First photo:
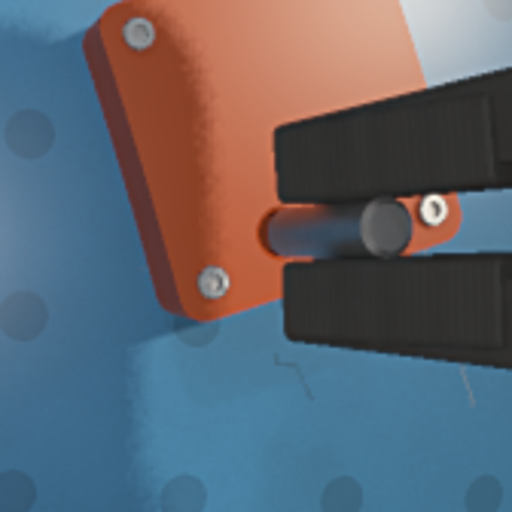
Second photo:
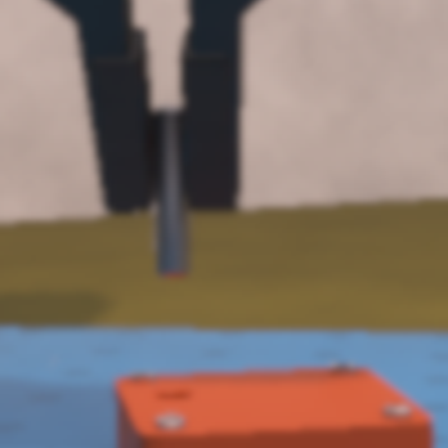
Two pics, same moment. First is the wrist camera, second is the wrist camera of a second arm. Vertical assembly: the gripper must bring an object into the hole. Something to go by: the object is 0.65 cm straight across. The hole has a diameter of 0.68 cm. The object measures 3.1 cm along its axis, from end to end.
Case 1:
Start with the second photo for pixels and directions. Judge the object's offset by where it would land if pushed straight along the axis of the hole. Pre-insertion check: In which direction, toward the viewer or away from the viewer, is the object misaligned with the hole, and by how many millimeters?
Away from the viewer, 6.3 mm
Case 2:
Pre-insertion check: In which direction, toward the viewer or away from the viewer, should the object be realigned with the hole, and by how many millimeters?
Toward the viewer, 6.3 mm
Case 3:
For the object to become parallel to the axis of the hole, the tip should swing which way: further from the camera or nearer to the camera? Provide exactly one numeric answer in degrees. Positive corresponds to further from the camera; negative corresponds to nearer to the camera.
-1.0
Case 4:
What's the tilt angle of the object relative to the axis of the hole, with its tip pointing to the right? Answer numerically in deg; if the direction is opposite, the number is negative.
-0.6
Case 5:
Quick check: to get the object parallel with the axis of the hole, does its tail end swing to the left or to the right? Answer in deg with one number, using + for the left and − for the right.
0.6
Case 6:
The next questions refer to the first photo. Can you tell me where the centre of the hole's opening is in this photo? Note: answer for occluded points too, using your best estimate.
(280, 233)
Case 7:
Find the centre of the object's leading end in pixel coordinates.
(288, 233)
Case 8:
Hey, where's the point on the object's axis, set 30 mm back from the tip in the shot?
(384, 227)
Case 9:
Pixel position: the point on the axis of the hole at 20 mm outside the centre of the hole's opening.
(329, 232)
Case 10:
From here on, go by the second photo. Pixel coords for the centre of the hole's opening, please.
(172, 393)
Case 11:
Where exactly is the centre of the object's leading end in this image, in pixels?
(173, 275)
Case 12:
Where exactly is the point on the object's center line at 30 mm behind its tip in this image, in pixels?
(170, 113)
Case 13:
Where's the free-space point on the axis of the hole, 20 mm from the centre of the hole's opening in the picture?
(169, 284)
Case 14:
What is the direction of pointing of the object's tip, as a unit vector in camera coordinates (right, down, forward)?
[0.02, 1.00, 0.04]
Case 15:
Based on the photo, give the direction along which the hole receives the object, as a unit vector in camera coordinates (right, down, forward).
[0.03, 1.00, 0.03]
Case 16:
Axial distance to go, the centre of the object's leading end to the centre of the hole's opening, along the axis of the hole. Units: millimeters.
20.6 mm
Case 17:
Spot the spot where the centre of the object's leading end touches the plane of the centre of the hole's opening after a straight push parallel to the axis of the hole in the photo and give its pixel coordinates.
(177, 386)
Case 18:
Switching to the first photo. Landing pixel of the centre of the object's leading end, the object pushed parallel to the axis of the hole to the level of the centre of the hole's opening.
(241, 234)
